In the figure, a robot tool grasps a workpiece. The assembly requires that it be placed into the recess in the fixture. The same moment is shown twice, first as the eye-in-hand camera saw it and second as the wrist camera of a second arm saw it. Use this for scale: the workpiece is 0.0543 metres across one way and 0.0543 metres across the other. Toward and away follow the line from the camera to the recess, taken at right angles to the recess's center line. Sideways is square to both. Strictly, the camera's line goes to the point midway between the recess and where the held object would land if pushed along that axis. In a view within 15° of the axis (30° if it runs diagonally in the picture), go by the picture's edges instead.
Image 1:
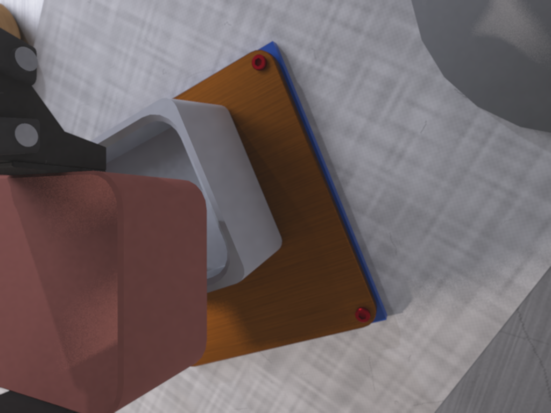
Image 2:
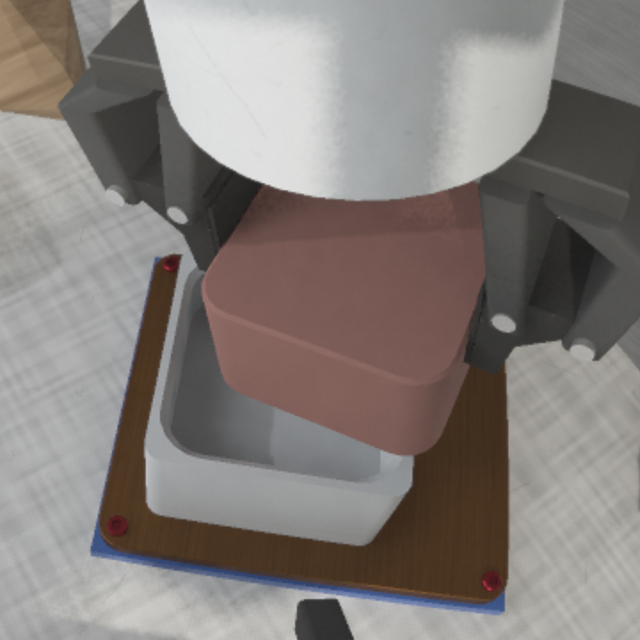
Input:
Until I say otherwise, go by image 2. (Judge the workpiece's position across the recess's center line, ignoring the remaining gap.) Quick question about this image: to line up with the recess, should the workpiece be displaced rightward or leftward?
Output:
It should be displaced leftward.

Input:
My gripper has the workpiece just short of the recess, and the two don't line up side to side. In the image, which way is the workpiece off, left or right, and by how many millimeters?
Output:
Right, 13.7 mm

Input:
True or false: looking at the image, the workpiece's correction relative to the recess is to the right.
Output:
False

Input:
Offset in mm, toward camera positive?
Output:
-6.2 mm

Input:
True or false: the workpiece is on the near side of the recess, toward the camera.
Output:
False

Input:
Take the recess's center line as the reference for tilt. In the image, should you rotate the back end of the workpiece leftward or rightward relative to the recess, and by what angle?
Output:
Rightward, 11°

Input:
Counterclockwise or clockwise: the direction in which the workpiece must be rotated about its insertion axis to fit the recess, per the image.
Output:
counterclockwise
